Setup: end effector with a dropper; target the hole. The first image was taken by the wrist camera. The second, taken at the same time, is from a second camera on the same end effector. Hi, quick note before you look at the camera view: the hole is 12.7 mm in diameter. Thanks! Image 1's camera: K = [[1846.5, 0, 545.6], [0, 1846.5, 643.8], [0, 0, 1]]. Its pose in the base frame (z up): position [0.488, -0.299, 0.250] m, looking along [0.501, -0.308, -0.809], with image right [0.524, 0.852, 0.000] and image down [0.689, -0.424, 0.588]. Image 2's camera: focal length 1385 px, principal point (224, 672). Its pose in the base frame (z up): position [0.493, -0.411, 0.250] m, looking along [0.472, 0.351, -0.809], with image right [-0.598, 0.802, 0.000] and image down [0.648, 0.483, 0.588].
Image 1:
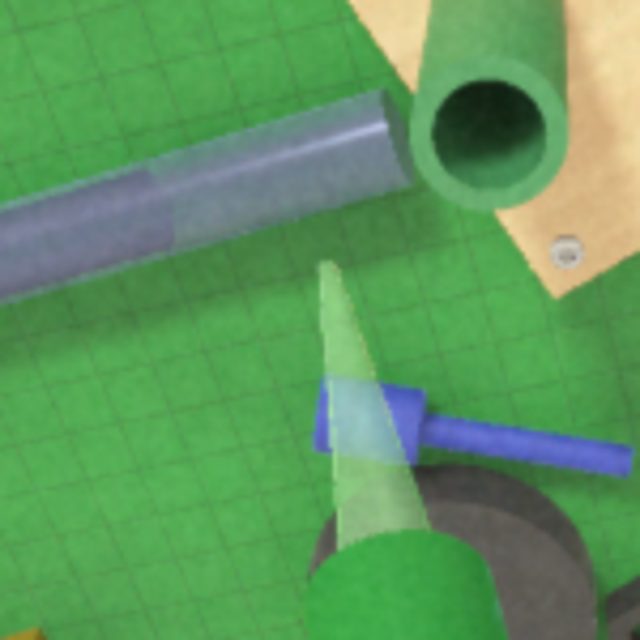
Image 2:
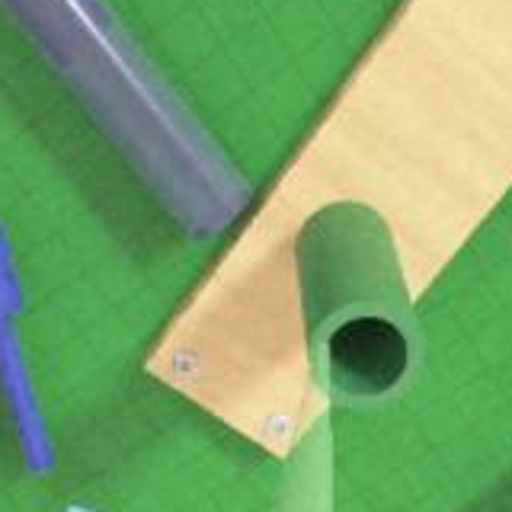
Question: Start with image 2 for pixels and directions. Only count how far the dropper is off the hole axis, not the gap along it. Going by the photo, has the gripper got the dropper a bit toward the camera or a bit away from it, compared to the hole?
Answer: A bit toward the camera, 15 mm.

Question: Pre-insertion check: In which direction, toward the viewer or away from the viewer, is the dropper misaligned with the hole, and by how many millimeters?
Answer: Toward the viewer, 15 mm
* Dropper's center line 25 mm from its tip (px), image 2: (306, 481)
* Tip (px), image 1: (327, 268)
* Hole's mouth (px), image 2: (366, 356)
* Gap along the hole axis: 27 mm
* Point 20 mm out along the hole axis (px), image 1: (484, 208)

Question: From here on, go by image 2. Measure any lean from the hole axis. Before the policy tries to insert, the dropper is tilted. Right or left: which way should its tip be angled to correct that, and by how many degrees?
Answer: Left, 10 degrees

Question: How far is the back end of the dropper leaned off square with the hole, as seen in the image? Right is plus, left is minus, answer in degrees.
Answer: -10°
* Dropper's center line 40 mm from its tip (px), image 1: (387, 551)
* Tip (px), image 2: (322, 347)
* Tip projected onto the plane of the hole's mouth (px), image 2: (311, 272)
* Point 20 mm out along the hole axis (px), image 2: (377, 414)
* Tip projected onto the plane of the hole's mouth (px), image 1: (351, 164)
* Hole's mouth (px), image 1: (489, 135)

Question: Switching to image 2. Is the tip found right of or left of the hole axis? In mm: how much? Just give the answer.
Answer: Left, 6 mm

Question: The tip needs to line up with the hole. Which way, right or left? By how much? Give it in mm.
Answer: Right, 6 mm

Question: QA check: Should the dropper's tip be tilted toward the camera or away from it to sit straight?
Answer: The tip should be tilted 14° away from the camera.

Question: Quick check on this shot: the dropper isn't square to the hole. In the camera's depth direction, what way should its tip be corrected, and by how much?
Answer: Away from the camera, 14°
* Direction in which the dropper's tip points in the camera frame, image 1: [-0.20, -0.73, 0.65]
